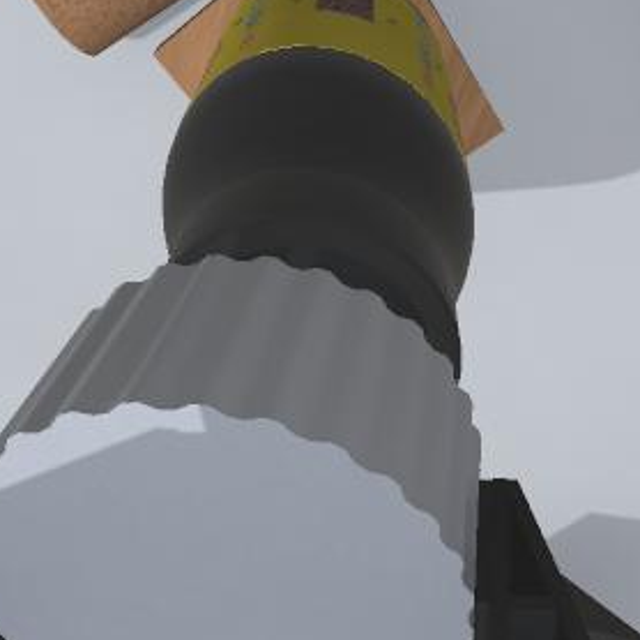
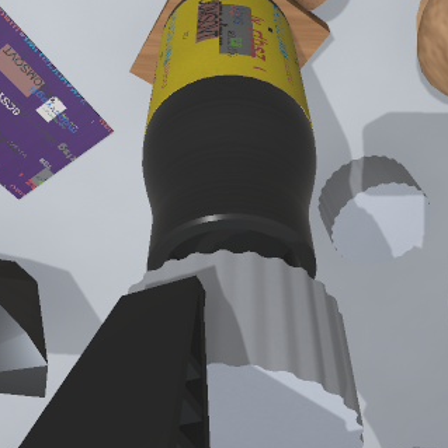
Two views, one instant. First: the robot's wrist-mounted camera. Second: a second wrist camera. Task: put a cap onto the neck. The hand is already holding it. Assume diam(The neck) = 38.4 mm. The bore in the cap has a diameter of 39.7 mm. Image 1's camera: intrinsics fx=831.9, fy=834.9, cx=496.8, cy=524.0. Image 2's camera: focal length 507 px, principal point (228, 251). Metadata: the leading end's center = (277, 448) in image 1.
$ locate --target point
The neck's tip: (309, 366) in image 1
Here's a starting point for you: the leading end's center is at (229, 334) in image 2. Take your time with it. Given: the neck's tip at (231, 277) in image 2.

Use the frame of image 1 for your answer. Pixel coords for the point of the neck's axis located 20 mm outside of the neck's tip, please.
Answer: (299, 468)
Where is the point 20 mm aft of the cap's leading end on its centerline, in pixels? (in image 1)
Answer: (234, 582)
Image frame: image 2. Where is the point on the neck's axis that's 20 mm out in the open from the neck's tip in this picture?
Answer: (233, 354)
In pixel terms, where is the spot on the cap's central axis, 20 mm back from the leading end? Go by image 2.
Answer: (226, 425)
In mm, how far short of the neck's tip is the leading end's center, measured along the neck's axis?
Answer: 17 mm
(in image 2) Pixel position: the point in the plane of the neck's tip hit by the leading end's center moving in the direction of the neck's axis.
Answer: (228, 271)
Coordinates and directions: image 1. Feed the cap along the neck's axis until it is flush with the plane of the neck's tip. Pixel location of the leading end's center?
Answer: (289, 365)
